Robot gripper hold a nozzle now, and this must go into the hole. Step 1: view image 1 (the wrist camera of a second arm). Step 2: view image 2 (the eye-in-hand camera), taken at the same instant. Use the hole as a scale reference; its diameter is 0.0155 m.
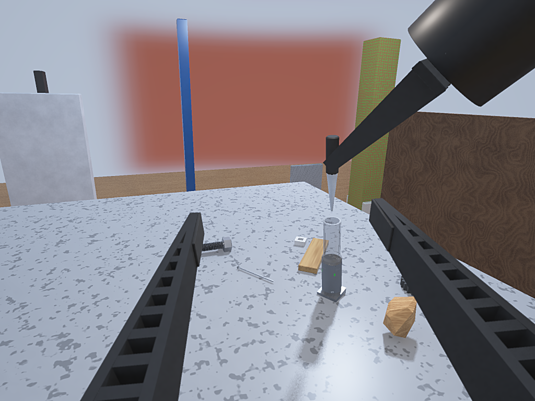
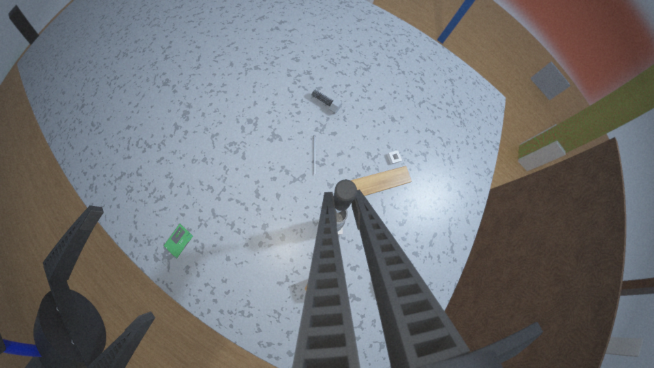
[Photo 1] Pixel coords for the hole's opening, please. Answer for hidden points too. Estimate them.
x=332, y=220
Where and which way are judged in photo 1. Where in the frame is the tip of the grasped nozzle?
x=331, y=211
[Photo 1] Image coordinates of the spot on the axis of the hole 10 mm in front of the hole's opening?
x=332, y=212
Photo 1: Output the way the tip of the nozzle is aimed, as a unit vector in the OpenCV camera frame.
[0.08, 0.91, 0.41]
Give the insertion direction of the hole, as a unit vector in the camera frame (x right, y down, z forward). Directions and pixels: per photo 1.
[0.08, 0.91, 0.40]
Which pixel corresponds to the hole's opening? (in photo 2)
x=337, y=213
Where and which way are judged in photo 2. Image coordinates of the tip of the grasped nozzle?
x=337, y=211
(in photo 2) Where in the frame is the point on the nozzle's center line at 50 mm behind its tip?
x=342, y=200
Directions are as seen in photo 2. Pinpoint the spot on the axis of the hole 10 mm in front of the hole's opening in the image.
x=338, y=212
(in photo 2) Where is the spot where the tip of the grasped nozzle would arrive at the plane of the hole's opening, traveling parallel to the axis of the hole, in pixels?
x=336, y=213
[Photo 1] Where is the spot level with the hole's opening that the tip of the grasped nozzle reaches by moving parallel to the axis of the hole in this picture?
x=331, y=220
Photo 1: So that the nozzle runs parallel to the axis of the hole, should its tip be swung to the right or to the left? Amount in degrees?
0°
